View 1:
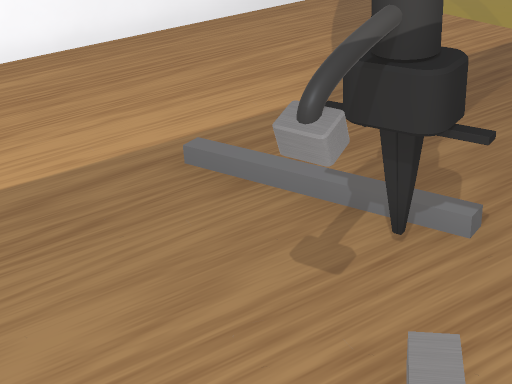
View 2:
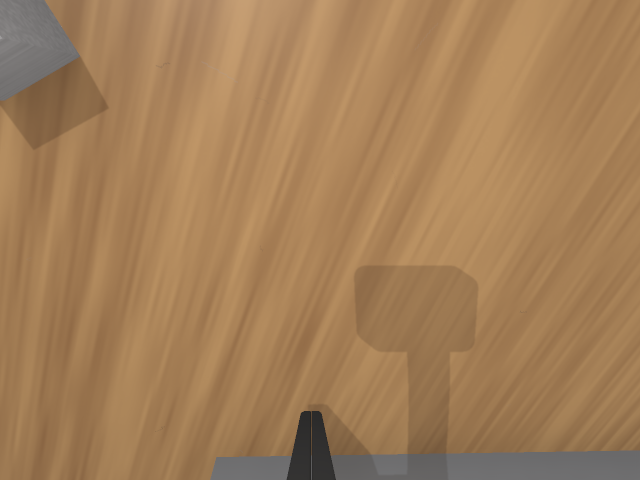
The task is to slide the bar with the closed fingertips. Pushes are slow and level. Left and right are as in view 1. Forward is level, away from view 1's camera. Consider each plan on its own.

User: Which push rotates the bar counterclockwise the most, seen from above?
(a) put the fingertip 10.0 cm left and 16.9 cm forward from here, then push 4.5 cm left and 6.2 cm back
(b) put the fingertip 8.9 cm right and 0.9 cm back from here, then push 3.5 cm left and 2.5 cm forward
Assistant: (a)
